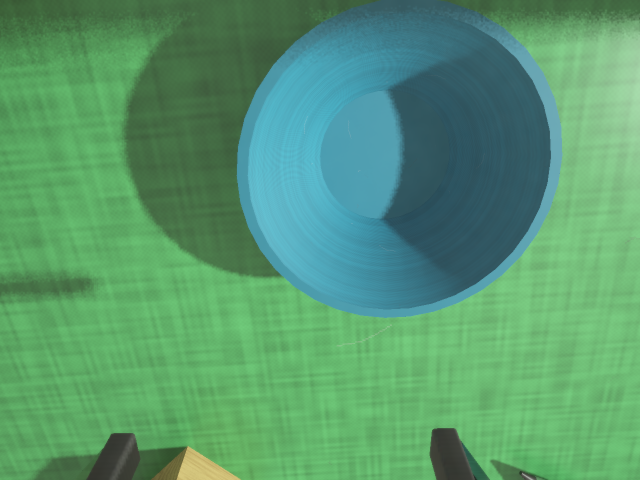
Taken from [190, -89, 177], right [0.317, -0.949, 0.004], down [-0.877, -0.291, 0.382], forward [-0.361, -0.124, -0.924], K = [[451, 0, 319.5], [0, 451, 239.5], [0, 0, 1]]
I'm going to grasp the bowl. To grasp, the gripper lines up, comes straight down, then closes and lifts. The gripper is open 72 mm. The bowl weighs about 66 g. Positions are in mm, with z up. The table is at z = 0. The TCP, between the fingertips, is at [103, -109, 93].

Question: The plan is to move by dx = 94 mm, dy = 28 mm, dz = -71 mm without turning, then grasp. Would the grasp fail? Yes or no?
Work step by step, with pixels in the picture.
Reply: Open fingertips: [183, 23] and [416, 19]
Their height above the table: 22 mm
Way in: a finger hits the bowl at [446, 4].
Answer: Yes
